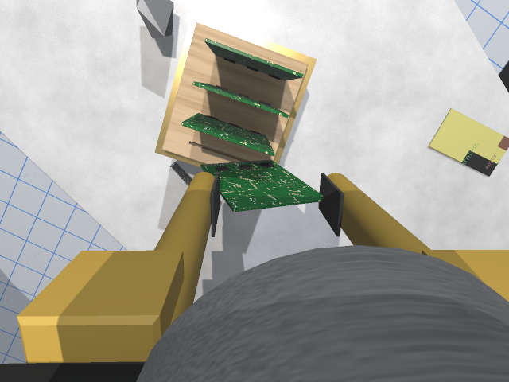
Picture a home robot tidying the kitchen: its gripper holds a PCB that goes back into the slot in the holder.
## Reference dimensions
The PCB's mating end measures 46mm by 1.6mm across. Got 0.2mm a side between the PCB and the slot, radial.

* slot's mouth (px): (223, 153)
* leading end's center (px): (237, 163)
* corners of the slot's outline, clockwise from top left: (189, 140), (256, 163), (255, 165), (188, 143)
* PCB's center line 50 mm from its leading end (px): (267, 190)
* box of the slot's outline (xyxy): [188, 140, 256, 165]
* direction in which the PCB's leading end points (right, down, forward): [-0.34, -0.35, 0.87]
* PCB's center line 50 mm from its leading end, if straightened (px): (235, 184)
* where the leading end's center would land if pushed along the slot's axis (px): (237, 158)

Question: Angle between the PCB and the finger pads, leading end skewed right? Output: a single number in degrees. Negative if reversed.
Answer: -18

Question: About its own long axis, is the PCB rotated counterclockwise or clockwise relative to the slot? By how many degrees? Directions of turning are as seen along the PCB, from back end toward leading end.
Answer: counterclockwise, 18°

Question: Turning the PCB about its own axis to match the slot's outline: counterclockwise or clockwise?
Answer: clockwise

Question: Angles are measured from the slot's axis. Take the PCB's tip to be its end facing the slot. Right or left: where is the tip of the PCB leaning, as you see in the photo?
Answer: left

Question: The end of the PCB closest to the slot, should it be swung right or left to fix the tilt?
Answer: It should be swung right.

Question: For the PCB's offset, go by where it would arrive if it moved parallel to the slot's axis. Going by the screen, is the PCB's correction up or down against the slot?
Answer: The correction is up on the screen.

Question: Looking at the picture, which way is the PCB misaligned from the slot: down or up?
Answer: Down

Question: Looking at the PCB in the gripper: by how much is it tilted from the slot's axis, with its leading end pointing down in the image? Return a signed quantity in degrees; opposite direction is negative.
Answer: -5
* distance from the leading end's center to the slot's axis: 9.8 mm
